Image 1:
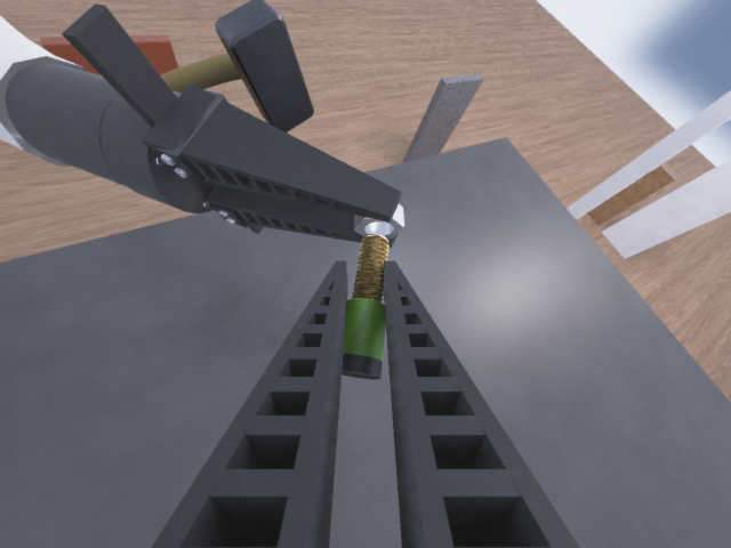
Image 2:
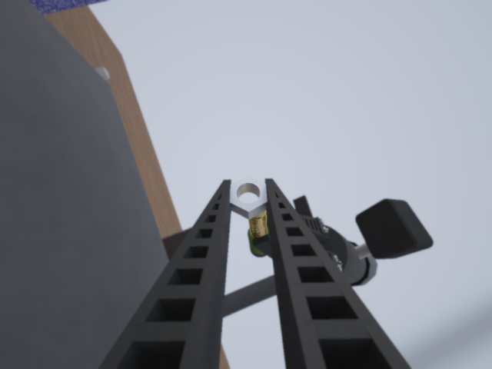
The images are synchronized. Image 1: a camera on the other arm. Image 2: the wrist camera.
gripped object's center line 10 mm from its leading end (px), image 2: (248, 192)
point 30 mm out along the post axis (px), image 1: (384, 185)
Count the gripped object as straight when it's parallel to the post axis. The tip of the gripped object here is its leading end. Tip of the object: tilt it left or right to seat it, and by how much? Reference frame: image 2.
Right by 3°
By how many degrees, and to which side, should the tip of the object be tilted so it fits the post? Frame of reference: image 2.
3° to the right
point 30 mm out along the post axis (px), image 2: (253, 175)
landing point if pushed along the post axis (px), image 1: (376, 246)
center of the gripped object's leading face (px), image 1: (379, 229)
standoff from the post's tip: 9 mm
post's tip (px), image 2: (256, 210)
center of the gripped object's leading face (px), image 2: (248, 201)
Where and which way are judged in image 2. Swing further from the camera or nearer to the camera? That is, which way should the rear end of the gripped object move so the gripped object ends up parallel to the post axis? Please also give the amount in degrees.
9° further
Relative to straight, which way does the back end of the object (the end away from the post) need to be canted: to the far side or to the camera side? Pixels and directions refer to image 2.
Far side
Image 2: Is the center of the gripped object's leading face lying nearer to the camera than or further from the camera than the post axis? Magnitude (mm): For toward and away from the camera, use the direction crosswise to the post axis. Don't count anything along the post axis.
0 mm
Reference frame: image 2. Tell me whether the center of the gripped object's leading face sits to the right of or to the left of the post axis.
left
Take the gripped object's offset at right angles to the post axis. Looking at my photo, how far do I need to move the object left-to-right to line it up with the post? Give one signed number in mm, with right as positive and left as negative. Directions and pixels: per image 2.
+4 mm
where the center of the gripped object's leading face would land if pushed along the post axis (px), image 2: (249, 210)
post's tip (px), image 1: (375, 241)
